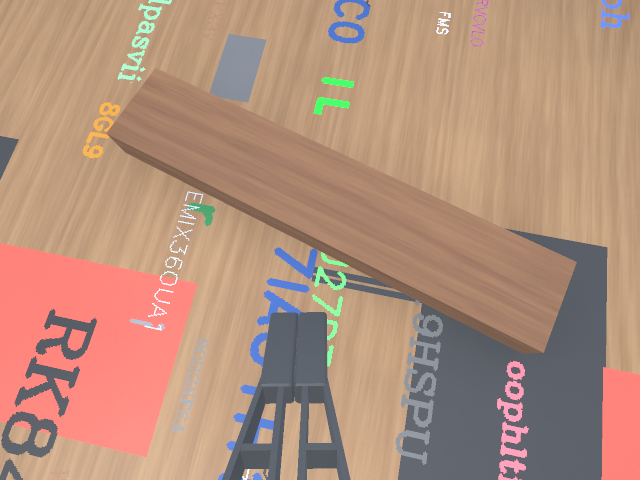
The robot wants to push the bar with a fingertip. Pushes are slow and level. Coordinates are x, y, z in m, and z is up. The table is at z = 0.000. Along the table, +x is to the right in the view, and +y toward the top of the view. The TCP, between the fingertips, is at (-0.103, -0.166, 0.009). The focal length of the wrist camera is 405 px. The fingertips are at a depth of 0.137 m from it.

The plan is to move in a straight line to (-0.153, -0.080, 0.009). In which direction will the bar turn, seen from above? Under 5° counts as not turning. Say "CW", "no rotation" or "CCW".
CW
